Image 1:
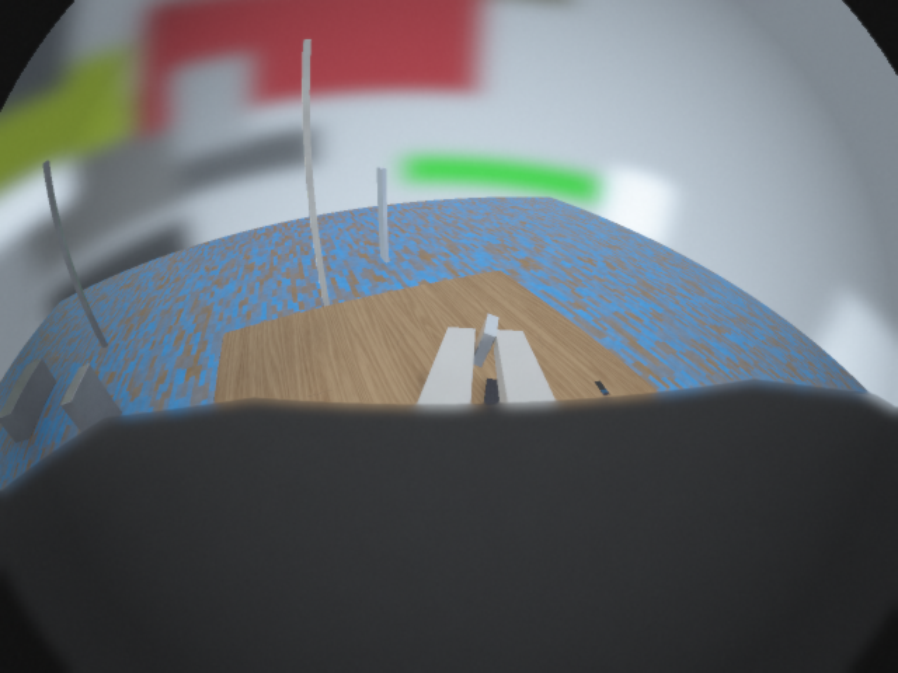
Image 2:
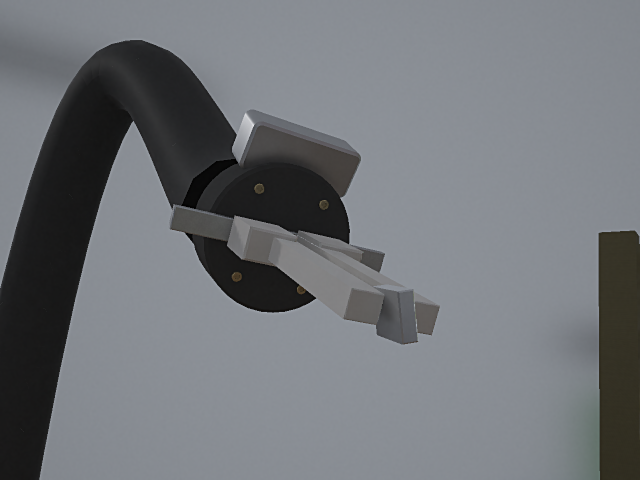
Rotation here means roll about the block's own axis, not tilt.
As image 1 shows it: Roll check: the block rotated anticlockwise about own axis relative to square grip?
no

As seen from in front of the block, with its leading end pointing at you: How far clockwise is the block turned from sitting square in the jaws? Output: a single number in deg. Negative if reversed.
-18

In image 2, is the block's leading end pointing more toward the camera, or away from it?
toward
